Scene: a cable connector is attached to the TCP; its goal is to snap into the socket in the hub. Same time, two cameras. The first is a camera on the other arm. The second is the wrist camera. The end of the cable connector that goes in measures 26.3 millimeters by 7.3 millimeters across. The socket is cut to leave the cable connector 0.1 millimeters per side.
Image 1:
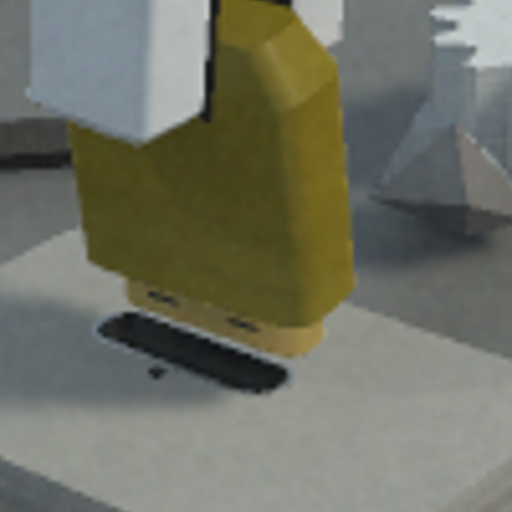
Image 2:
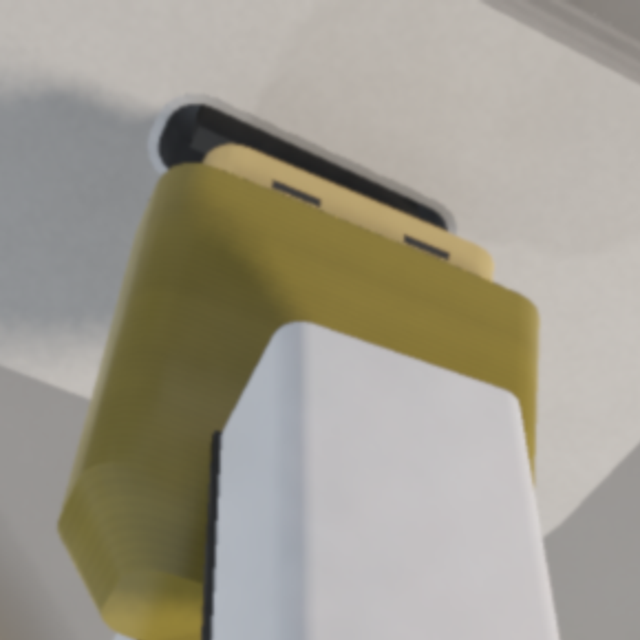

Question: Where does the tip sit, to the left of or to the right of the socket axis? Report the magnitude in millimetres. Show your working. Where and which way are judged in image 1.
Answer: Tip at [223, 316], socket at [191, 352]
Gap along the axis ≈ 5.1 mm
Pushed straight in, it lands at [223, 354]
Its miss has a component of 31.9 px to the right
Scale that way ≈ 8.39 px/mm
Offset = 31.9 / 8.39 = 3.8 mm
Final answer: right, 3.8 mm

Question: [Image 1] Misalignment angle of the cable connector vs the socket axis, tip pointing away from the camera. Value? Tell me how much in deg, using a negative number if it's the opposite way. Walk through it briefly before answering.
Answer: Tip at [223, 316]
20 mm back along its center line: [207, 173]
If it were straight, that would be at [222, 163]
The difference has a component of 8.5 px nearer to the camera
At about 3.75 px/mm, that's 8.5 / 3.75 = 2.3 mm
Its back end leans asin(2.3 / 20) = 7° that way, so its tip points further from the camera
Final answer: 7

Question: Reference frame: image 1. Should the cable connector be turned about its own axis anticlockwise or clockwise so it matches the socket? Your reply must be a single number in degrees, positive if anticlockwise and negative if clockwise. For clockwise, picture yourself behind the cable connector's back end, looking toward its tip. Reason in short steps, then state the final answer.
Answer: Across its tip, its midline runs from [135, 287] to [316, 347]
Matched to the socket, that would run from [138, 285] to [313, 349]
So it's rolled about 2° anticlockwise
Final answer: -2

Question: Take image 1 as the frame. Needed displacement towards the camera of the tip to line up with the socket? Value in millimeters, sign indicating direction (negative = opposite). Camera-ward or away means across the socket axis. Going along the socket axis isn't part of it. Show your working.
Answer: Image 1: tip at [223, 316], socket at [191, 352]
Image 2: tip at [347, 225], socket at [305, 192]
Let g be the gap along the axis, d the offset away from image 1's camera, and s the offset to the right in image 1
s ≈ 3.8 mm
In image 1 it looks 4.1 mm out along the axis: 0.87 g + 0.49 d = 4.1
In image 2 it looks 2.3 mm out along the axis: 0.55 g - 0.79 d - 0.26 s = 2.3
Solving: g = 5.1 mm, d = -0.6 mm
Final answer: -0.6

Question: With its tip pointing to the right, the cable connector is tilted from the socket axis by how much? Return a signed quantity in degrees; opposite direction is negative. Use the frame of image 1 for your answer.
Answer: 5

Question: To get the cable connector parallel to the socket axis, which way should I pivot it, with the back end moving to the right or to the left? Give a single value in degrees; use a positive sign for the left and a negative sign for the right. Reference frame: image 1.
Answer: -5
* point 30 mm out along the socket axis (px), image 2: [281, 430]
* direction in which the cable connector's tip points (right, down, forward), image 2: [0.13, -0.84, 0.52]
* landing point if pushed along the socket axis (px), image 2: [349, 190]

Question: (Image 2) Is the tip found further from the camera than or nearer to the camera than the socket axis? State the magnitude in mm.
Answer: nearer, 0.5 mm
